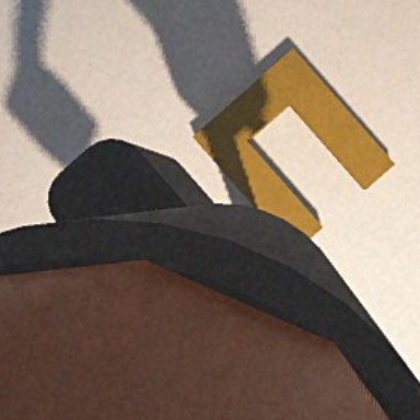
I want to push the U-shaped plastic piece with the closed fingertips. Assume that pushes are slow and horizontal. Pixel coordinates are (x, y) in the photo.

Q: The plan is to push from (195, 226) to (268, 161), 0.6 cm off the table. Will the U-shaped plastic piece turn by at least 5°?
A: No
